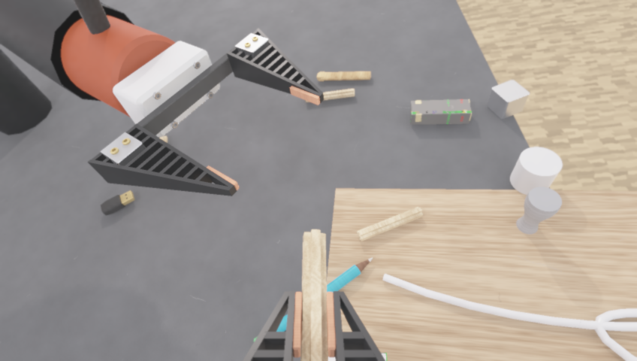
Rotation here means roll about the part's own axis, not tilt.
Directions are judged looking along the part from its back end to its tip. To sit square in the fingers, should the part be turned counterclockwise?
Yes
